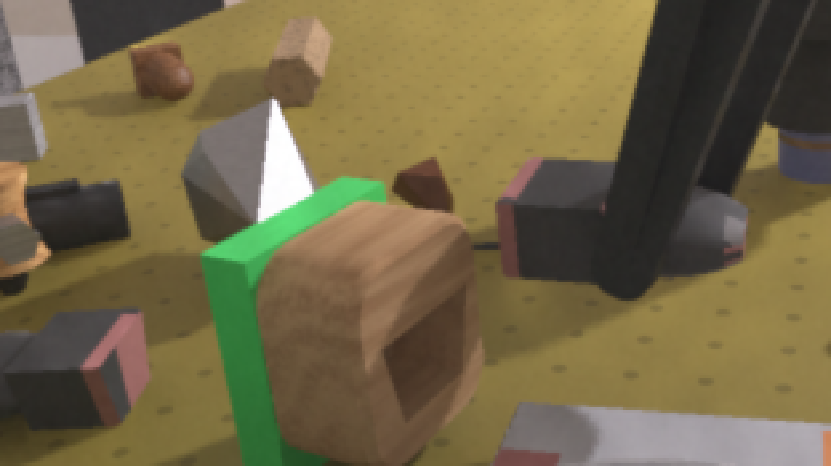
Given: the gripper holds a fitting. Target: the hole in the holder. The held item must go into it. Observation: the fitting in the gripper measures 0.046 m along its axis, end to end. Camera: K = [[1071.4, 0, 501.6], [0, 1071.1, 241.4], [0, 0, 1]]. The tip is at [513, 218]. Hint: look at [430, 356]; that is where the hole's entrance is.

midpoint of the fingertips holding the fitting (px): [656, 254]
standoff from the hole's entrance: 3.6 mm
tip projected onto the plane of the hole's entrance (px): [497, 216]
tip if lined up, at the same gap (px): [446, 360]

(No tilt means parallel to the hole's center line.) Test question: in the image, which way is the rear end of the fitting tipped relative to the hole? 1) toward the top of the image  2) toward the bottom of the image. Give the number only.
1

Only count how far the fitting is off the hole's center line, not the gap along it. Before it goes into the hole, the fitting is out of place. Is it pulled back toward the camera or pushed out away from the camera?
Pushed out

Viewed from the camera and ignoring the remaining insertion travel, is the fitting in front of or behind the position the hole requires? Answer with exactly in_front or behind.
behind

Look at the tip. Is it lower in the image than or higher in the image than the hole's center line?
higher

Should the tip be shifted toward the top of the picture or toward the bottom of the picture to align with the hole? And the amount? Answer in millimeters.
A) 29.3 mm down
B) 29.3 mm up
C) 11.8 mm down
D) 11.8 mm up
A

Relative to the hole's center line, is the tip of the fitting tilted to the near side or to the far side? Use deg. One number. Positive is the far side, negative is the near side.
-14.6

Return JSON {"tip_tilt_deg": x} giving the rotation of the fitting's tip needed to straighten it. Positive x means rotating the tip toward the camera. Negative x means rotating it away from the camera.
{"tip_tilt_deg": -14.6}

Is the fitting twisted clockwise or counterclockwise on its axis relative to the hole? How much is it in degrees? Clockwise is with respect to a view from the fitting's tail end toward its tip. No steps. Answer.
1.8 degrees clockwise

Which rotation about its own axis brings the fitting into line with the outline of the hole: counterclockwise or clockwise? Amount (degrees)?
1.8 degrees counterclockwise
